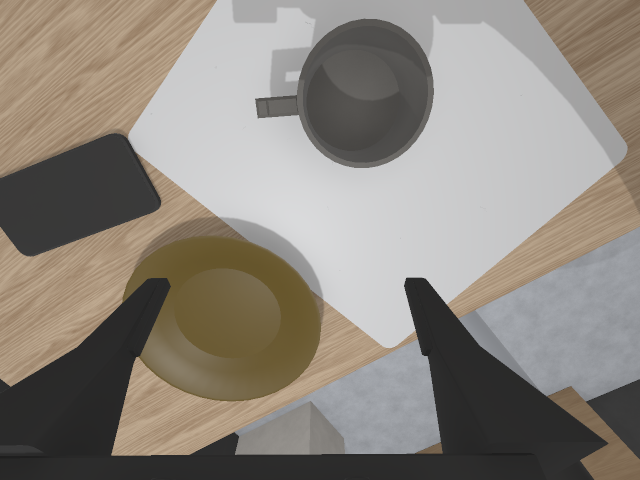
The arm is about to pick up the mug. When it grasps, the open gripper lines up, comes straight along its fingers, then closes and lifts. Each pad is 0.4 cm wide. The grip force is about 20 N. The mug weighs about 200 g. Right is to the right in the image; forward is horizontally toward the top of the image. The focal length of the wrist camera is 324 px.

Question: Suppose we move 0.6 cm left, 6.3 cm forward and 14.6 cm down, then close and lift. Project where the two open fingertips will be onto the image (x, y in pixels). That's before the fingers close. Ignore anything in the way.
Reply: (236, 96) and (350, 96)

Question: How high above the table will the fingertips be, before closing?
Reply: 4.9 cm

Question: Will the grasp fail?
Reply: No

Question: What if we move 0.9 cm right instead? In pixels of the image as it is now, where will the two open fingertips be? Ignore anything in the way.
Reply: (195, 281) and (430, 280)

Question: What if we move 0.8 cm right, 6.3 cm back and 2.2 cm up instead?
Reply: (197, 476) and (427, 475)
